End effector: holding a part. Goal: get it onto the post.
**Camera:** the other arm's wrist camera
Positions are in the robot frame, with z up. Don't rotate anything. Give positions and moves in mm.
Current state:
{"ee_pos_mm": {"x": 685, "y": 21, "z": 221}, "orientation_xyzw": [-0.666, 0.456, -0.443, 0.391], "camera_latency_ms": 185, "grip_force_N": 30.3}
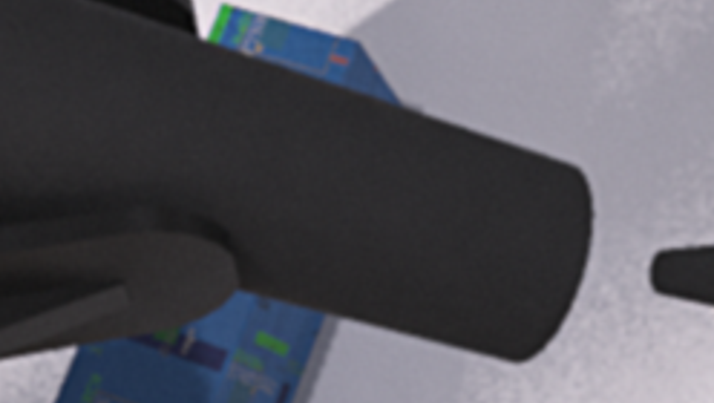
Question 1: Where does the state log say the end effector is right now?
{"x": 685, "y": 21, "z": 221}
